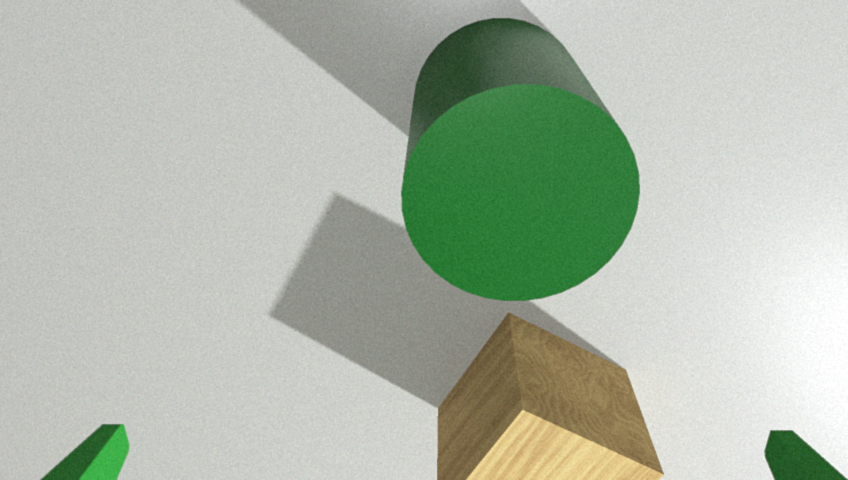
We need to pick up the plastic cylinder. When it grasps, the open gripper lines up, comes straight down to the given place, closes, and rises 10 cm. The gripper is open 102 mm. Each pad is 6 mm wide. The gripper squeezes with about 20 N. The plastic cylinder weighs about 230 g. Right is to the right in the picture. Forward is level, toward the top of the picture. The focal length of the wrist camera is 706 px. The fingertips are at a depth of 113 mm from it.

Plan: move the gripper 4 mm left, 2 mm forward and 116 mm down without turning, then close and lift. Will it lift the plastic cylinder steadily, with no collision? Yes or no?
No
